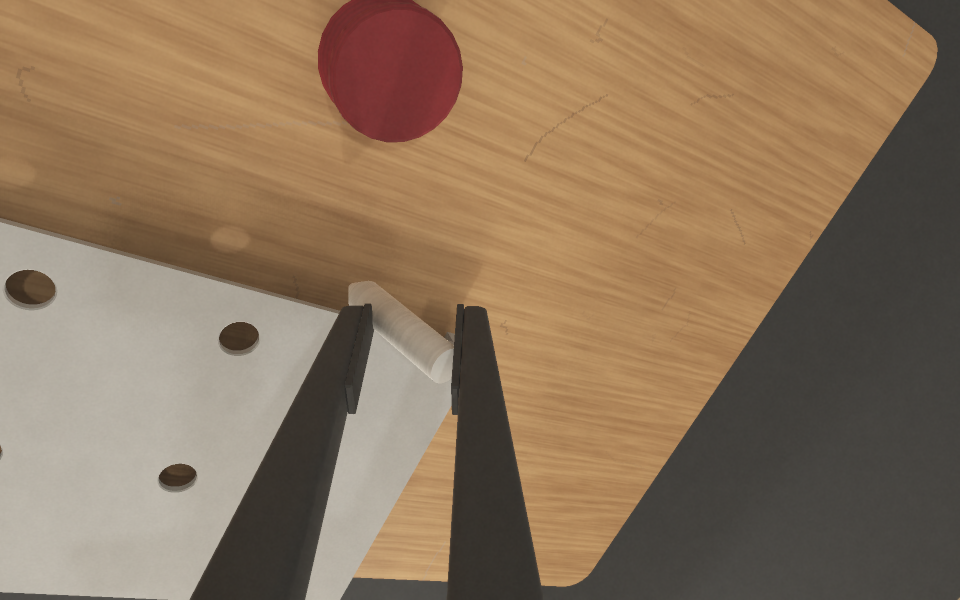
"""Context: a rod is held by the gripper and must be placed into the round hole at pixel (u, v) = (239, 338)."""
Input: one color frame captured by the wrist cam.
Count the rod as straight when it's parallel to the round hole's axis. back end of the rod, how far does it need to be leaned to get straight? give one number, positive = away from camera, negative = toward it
-6°
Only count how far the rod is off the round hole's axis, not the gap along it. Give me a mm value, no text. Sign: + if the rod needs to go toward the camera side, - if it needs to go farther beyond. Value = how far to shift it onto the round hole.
-7.3
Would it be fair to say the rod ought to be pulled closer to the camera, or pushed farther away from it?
pushed
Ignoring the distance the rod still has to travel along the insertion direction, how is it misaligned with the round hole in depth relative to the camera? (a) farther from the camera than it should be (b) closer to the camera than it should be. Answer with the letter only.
b
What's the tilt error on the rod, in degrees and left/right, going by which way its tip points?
19° left
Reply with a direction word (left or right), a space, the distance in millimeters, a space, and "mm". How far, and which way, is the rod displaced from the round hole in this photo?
right 31.5 mm
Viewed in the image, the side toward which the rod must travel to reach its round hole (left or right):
Left
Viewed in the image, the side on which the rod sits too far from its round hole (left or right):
Right
